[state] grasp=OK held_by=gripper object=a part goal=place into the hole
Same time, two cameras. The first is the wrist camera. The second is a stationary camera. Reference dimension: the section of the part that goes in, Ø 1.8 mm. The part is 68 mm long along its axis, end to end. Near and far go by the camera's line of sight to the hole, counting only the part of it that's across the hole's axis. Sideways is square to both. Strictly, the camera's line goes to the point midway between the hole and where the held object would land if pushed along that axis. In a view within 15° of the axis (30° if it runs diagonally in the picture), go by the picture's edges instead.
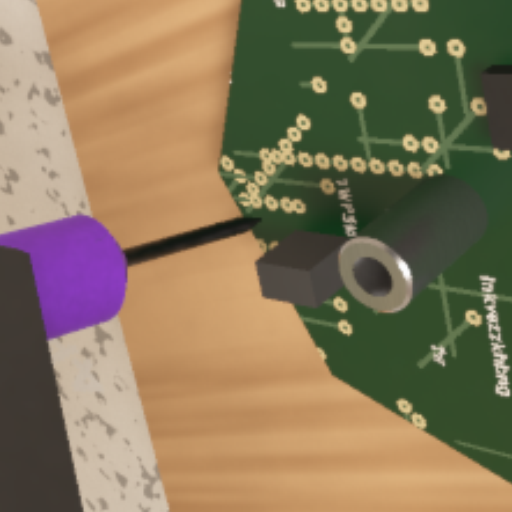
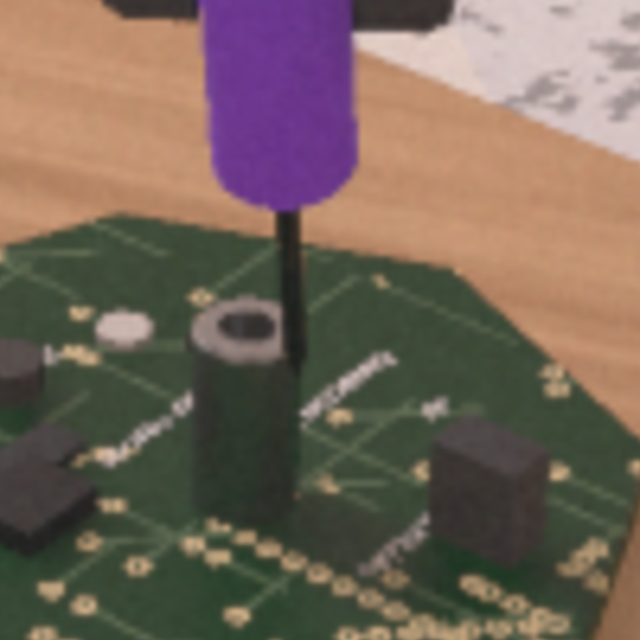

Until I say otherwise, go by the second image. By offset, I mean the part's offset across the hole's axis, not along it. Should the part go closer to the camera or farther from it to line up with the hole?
Farther
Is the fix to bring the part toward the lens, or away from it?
Away from the lens, 11.5 mm.
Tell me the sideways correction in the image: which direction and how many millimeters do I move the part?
Left, 3.8 mm
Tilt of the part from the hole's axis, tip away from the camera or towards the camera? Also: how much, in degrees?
14° away
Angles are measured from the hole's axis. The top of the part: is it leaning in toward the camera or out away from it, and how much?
In toward the camera, 14 degrees
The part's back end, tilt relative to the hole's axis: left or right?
Left
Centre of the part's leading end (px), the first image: [261, 219]
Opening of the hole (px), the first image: [372, 276]
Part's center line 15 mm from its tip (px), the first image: [155, 249]
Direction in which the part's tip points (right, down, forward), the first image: [0.80, -0.15, 0.57]
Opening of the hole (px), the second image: [247, 326]
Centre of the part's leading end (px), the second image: [296, 375]
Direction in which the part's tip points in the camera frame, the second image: [0.06, 0.70, 0.71]
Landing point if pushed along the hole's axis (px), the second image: [295, 413]
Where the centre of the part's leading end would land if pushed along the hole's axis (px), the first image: [280, 205]
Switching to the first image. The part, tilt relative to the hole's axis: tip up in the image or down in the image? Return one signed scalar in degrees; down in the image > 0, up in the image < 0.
14
